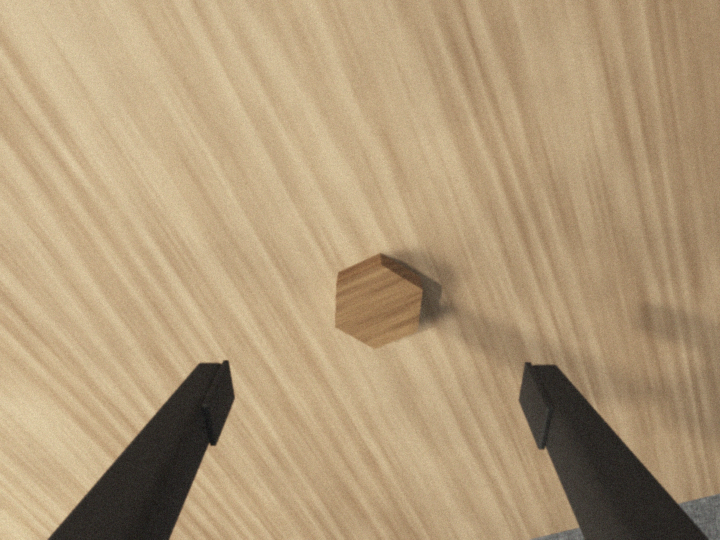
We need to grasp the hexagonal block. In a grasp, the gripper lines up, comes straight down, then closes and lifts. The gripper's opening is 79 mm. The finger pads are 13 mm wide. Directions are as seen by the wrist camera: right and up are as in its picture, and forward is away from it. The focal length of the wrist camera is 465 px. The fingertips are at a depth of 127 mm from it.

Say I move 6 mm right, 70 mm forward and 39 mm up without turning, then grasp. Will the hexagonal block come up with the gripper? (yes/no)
no

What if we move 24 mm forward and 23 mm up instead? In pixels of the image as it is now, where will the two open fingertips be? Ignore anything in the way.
(252, 290) and (495, 290)

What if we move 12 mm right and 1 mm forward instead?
(277, 377) and (563, 379)

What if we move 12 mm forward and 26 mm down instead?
(243, 456) and (507, 460)
